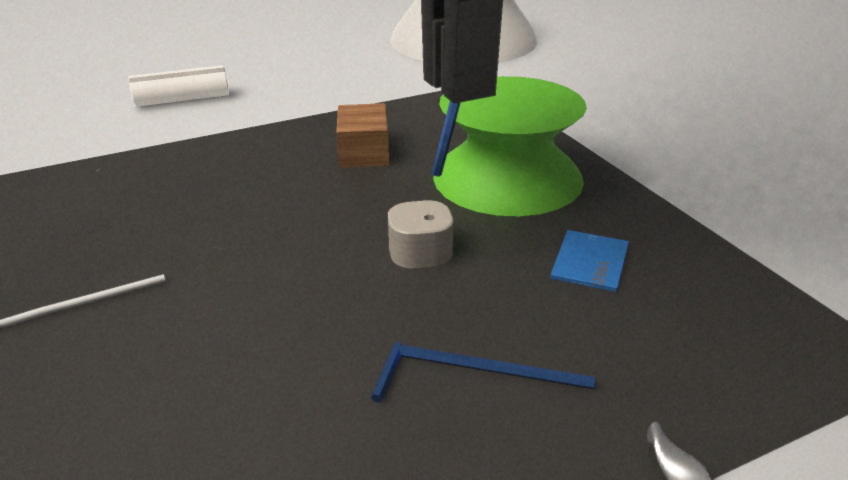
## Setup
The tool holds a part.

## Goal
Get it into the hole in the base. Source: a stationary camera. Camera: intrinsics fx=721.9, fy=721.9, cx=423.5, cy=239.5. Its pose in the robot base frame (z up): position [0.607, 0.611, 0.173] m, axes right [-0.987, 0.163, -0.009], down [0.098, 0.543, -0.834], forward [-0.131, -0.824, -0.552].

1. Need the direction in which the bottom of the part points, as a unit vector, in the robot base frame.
[0.23, 0.00, -0.97]
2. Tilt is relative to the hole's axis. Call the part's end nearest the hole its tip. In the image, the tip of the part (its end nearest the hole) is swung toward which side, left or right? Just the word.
left
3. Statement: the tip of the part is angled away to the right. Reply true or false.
false
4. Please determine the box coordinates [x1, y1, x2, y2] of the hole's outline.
[423, 214, 434, 220]
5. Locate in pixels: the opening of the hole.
(429, 217)
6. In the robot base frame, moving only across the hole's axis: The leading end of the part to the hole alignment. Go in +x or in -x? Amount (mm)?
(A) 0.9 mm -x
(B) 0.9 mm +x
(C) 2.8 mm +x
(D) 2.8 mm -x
C
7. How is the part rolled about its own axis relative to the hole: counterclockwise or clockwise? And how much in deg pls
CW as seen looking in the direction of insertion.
Hard to tell from this view: somewhere between 15° clockwise and 30° counterclockwise. I'd look again from closer, or from another side.
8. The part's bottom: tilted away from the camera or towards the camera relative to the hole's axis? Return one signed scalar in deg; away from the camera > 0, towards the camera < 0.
-2
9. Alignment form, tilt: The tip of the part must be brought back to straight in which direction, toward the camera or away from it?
The tip must be brought back 2° away from the camera.
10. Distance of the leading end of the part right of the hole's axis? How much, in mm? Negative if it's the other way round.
+2.7
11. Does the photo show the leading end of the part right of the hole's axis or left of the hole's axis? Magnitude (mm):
2.7 mm right
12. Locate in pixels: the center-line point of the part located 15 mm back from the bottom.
(446, 137)
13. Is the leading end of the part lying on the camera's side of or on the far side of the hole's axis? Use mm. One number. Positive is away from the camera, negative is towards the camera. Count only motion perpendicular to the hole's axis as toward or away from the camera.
+0.5
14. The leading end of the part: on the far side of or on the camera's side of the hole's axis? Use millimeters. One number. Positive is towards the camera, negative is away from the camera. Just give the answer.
-0.5
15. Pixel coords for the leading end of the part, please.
(436, 174)
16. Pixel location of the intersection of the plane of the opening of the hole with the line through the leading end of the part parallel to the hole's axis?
(436, 216)
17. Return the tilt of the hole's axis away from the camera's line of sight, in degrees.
58
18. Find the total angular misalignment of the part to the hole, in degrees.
13
